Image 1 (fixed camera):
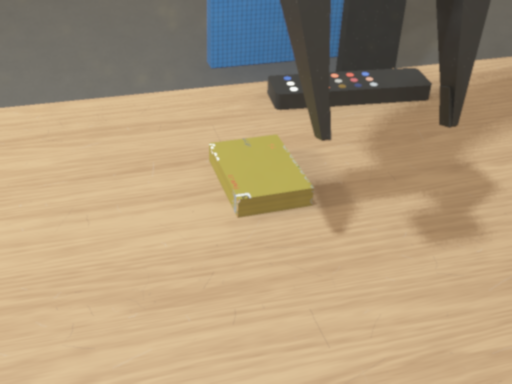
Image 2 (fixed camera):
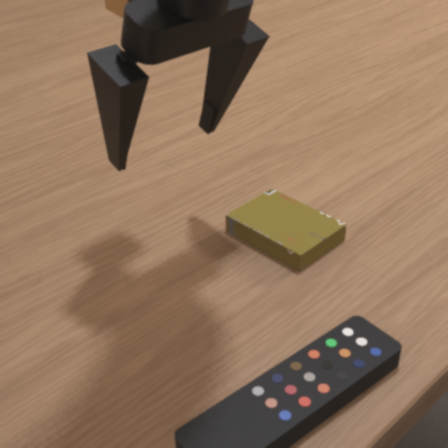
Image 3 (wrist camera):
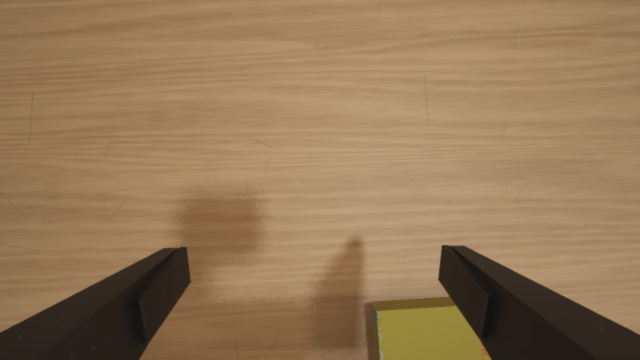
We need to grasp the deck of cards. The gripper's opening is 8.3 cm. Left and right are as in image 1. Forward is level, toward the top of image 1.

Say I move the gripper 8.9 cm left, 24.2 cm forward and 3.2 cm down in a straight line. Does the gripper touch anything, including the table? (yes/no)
no
